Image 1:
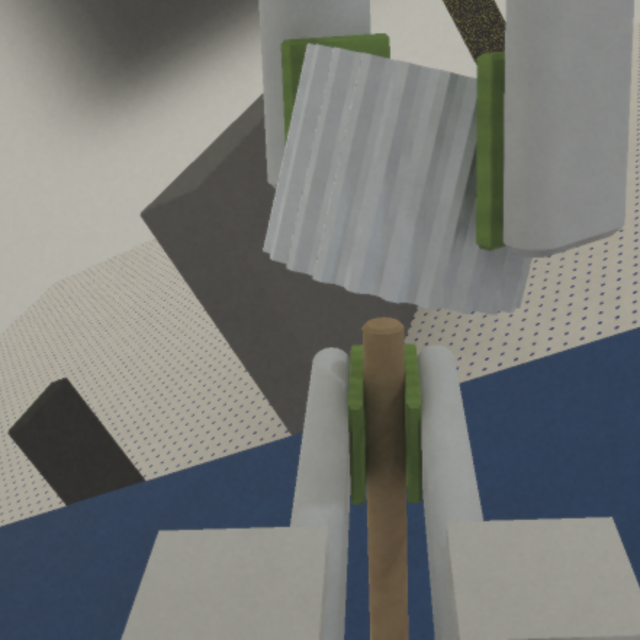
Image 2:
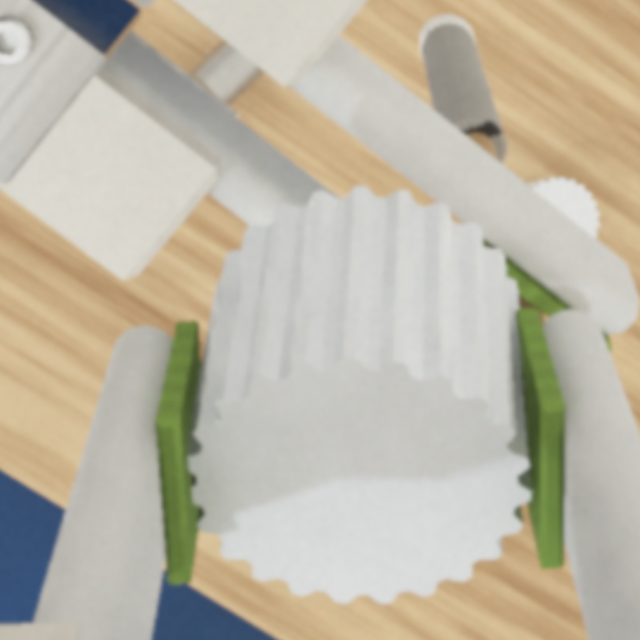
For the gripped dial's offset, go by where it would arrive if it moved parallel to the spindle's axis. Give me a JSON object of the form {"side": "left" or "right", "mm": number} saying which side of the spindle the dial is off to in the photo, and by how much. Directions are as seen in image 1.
{"side": "right", "mm": 1}
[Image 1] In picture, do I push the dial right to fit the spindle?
No
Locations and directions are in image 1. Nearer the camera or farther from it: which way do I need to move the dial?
Farther from it.
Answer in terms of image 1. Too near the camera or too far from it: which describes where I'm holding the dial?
Too near the camera.
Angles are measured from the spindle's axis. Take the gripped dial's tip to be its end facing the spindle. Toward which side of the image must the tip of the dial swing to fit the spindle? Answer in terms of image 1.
Right
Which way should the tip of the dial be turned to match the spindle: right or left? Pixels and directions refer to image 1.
Right
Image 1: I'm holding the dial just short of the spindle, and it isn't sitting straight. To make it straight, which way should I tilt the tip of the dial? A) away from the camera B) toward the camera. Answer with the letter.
A
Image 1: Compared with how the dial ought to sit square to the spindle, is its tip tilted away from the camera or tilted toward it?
Toward it
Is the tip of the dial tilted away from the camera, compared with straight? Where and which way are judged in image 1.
No
